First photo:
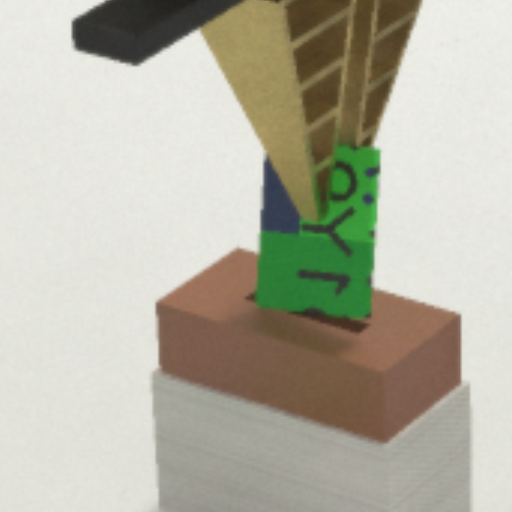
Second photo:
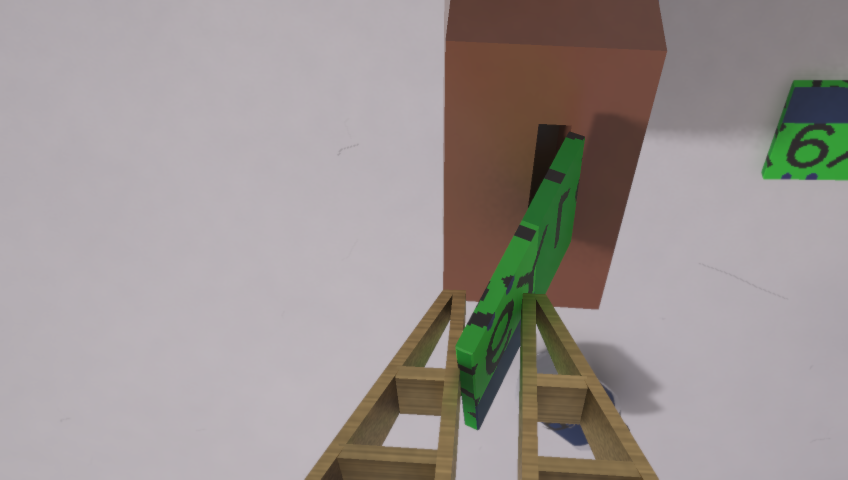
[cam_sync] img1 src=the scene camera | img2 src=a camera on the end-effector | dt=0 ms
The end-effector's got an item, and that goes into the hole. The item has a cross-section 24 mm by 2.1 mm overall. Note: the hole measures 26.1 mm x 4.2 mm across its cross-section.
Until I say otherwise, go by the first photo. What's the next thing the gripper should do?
Swing the item's rear end 6° left and 24° closer to the camera, pivoting on its leading end. Shift the item 1.0 mm left and 4.6 mm farther from the camera. Then push it straight in.

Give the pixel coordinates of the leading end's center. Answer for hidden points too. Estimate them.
(312, 313)

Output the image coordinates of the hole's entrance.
(307, 311)

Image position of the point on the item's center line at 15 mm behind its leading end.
(317, 233)

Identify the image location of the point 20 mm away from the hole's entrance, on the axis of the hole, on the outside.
(303, 217)

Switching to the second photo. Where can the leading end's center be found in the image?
(570, 190)

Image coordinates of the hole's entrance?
(544, 195)

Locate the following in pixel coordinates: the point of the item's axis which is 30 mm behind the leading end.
(475, 379)

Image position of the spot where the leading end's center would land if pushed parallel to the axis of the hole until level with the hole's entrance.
(570, 178)

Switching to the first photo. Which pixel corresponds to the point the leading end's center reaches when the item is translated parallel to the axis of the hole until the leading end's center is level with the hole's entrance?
(312, 323)
